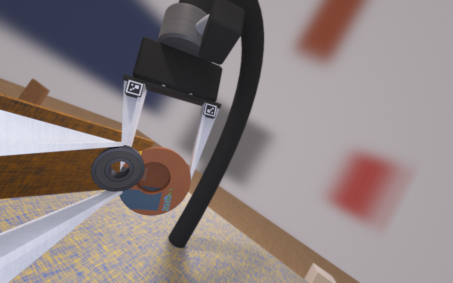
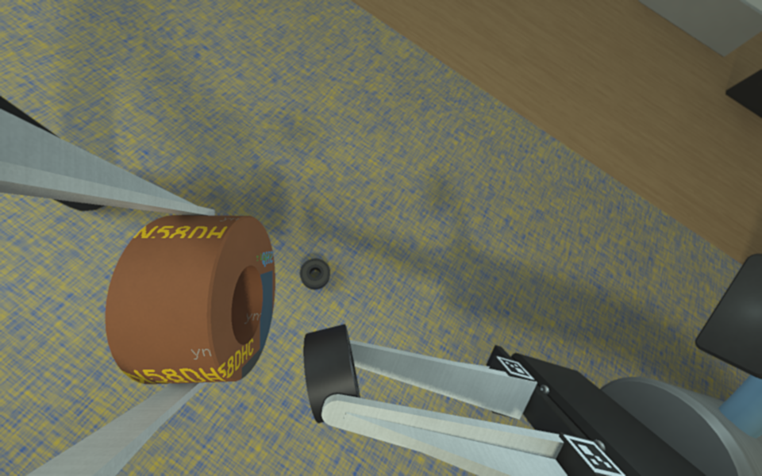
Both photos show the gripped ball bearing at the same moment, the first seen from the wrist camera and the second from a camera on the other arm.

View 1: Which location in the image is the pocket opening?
[153, 178]
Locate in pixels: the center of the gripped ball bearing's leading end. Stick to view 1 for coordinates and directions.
[120, 164]
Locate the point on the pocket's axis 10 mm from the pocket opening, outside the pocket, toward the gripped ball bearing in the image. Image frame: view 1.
[152, 180]
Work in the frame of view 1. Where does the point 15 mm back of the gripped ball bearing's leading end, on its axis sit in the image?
[119, 169]
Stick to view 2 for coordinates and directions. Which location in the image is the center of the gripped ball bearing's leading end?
[313, 375]
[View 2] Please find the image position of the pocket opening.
[249, 303]
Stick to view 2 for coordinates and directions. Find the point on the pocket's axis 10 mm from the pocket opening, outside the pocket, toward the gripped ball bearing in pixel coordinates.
[271, 303]
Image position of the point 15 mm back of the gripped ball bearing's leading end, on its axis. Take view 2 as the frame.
[348, 365]
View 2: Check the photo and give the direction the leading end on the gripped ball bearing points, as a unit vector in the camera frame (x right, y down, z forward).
[-0.97, 0.20, -0.14]
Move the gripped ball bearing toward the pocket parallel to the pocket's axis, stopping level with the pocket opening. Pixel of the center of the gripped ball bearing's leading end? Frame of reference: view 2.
[234, 378]
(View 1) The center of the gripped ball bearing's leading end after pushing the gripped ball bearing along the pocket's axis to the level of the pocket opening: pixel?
[128, 160]
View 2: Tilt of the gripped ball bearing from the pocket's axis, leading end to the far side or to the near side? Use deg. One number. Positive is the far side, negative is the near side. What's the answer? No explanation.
0
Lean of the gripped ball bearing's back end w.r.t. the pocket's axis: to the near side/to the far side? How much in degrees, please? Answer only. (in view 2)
0°
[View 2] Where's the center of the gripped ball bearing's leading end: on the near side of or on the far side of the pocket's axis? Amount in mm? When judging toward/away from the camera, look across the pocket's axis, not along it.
Near side, 5 mm
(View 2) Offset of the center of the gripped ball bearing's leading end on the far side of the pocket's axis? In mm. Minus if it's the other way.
-5
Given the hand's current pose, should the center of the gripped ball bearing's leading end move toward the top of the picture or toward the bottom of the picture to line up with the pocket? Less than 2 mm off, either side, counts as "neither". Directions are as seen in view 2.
Up
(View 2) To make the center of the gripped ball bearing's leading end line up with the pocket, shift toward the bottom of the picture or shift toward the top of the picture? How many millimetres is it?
Up, 30 mm
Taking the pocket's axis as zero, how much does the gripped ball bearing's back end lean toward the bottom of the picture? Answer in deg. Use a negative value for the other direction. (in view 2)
-12
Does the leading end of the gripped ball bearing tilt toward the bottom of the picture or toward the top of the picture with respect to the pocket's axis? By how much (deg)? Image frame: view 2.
Down, 12°
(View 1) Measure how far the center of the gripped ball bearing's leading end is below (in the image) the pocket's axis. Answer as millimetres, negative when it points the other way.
-20
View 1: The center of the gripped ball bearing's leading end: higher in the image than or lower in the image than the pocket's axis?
Higher
